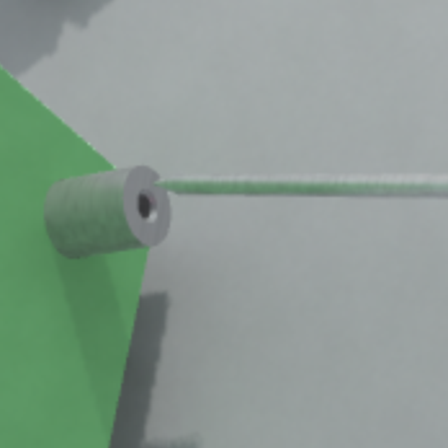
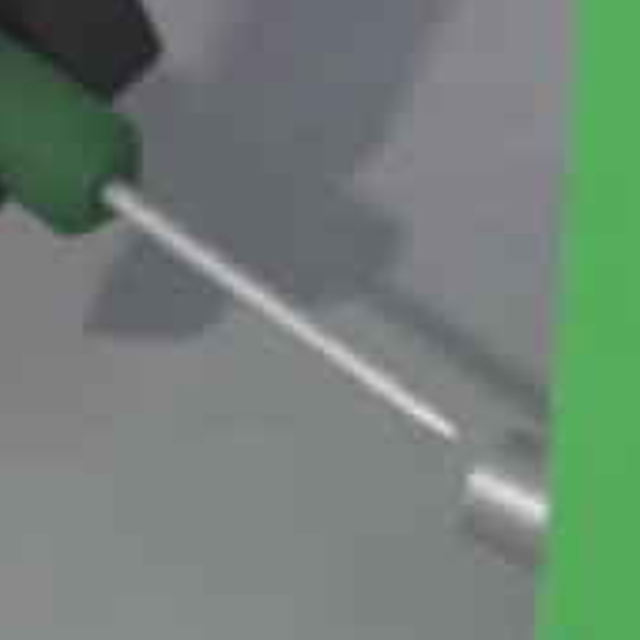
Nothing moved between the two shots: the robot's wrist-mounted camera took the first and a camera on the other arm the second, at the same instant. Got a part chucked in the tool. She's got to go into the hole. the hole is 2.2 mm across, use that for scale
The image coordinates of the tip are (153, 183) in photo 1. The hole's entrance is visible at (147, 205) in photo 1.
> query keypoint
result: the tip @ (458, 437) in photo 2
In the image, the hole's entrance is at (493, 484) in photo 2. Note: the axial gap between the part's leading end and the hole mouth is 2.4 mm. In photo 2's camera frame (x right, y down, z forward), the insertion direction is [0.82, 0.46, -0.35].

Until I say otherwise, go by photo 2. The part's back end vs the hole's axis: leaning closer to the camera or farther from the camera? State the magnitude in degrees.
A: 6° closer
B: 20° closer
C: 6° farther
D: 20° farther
C
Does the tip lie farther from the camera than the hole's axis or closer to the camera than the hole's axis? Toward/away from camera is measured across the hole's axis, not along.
closer
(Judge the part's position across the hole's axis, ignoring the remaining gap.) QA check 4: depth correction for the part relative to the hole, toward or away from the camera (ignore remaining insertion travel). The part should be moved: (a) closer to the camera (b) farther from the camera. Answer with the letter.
b
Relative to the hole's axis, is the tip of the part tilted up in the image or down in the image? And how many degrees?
8° down
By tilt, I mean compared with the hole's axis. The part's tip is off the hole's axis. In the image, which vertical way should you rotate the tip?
Up
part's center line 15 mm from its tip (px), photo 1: (296, 185)
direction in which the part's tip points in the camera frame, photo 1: [-0.85, -0.03, 0.52]
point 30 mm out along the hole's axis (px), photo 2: (100, 288)
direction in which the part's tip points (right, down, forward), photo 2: [0.70, 0.57, -0.42]
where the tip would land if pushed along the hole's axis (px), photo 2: (492, 454)
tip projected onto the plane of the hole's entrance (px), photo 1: (130, 187)
